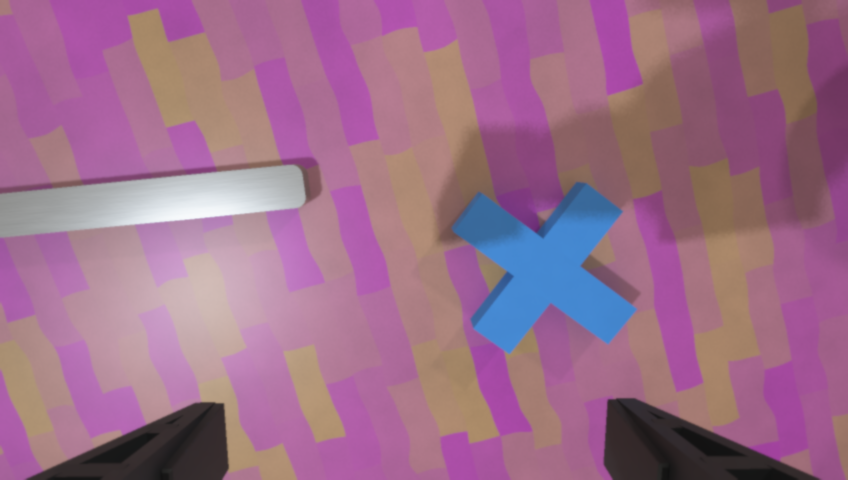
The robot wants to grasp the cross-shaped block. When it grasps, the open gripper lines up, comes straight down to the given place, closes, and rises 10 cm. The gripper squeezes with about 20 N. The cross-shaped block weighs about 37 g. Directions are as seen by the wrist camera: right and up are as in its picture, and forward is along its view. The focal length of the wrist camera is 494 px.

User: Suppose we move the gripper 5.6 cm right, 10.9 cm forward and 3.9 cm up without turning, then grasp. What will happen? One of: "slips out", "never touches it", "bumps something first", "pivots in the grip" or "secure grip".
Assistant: secure grip

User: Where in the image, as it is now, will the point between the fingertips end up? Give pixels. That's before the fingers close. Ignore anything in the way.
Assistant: [543, 253]

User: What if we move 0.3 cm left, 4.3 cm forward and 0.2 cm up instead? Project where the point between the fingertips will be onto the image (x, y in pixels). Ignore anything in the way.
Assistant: [409, 374]
